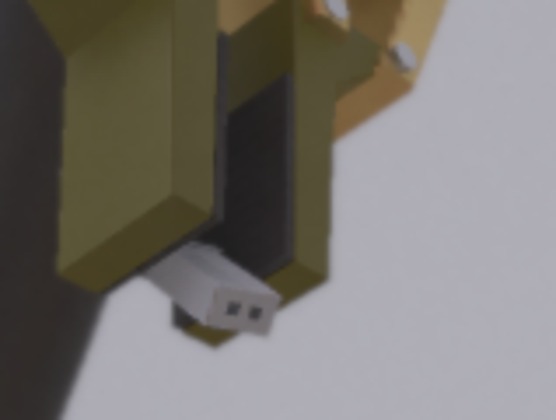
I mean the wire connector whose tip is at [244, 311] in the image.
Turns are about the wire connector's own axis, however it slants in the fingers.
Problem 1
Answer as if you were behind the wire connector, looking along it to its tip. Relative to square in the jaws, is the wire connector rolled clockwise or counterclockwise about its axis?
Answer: clockwise
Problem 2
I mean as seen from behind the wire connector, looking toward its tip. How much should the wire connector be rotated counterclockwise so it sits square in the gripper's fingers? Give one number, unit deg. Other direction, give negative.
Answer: 13
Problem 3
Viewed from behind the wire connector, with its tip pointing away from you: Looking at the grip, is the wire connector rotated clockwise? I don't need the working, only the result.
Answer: yes
